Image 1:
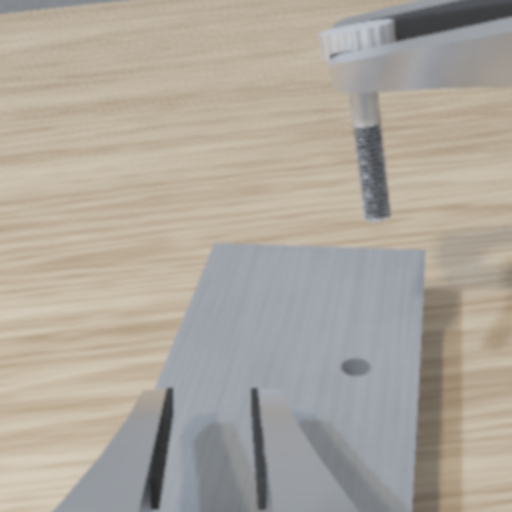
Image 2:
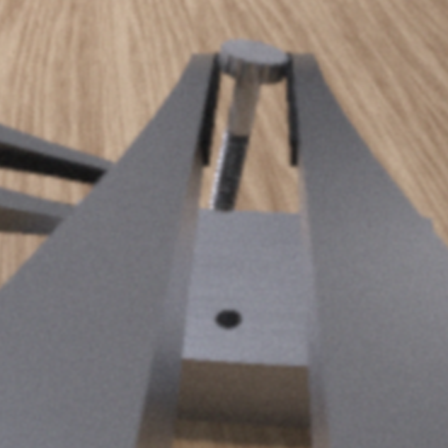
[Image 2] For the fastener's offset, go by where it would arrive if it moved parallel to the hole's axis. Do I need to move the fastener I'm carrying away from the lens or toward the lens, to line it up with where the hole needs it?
I need to move it away from the lens.

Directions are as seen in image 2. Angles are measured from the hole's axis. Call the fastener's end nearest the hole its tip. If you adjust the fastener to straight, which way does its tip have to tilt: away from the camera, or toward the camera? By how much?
Away from the camera, 7 degrees

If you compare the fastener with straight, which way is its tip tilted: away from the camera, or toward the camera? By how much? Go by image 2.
Toward the camera, 7 degrees

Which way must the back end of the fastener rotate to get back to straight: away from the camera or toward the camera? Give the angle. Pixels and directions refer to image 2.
Toward the camera, 7°

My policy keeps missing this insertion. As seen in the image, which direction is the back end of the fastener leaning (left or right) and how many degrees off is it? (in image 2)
Right, 12 degrees

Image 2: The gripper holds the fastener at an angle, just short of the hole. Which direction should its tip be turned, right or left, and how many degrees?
Right, 12 degrees
